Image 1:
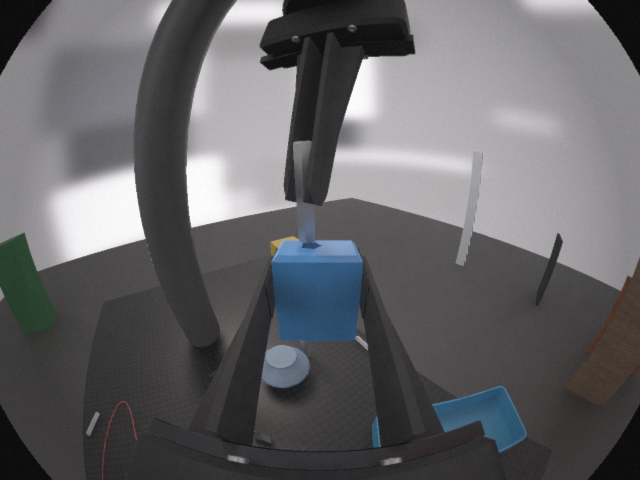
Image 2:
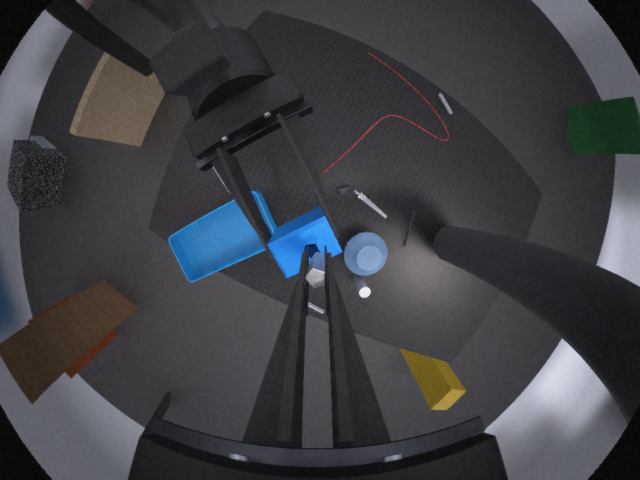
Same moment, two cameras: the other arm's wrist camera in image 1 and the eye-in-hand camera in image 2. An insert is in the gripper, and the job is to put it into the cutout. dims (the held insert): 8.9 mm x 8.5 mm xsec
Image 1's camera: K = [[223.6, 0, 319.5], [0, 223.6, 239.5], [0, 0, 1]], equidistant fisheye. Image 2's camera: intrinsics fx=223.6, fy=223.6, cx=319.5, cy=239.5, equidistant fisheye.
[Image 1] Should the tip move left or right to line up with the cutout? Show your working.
Tip at (307, 240), cutout at (310, 245)
Gap along the axis ≈ 0.9 mm
Pushed straight in, it lands at (307, 241)
Its miss has a component of 3.2 px left
Scale that way ≈ 1.9 px/mm
Offset = 3.2 / 1.9 = 1.7 mm
=> Right
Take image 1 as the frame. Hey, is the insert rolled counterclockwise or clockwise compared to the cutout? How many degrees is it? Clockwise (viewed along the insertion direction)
26° clockwise
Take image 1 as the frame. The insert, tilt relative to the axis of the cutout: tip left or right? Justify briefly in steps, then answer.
Tip at (307, 240)
50 mm back along its center line: (303, 145)
If it were straight, that would be at (306, 145)
The difference has a component of 3.1 px left
At about 2.09 px/mm, that's 3.1 / 2.09 = 1.5 mm
Its rear end leans asin(1.5 / 50) = 2° that way, so its tip points right
=> Right
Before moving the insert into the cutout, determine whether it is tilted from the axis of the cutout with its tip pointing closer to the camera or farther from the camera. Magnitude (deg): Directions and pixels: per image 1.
12° farther
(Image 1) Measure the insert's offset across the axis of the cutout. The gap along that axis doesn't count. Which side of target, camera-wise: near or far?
Far.
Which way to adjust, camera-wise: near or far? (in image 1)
Near.
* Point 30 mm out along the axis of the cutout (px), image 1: (310, 186)
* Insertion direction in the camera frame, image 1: [0.00, 0.95, 0.31]
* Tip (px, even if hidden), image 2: (318, 258)
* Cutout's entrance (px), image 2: (311, 251)
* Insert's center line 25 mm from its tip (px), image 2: (317, 266)
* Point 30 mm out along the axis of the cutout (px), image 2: (312, 269)
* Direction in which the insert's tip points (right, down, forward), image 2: [0.02, -0.08, 1.00]
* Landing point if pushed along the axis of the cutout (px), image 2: (318, 257)
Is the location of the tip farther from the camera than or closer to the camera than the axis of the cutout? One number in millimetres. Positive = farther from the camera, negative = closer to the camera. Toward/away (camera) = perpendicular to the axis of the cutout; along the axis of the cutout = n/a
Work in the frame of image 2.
5.1
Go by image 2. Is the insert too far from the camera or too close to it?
Too far from the camera, by 5.1 mm.
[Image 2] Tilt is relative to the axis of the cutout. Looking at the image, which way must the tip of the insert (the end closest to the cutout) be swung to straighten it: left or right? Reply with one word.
left
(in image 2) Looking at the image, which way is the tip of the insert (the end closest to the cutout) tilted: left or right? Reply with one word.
right
